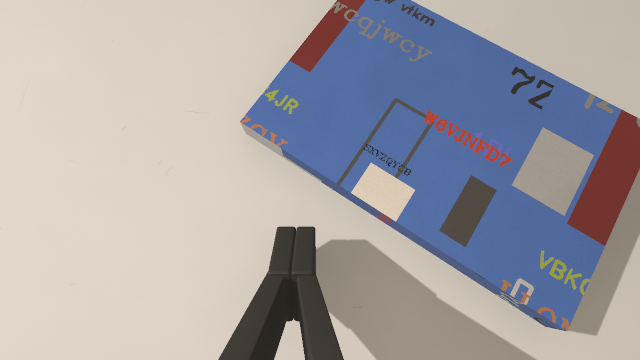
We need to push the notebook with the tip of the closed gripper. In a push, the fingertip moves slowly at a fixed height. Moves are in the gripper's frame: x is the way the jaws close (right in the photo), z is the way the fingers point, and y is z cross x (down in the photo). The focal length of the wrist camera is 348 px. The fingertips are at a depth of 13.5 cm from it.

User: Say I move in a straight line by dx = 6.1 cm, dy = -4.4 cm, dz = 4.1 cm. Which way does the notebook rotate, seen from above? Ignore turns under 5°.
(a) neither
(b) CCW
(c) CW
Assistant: c
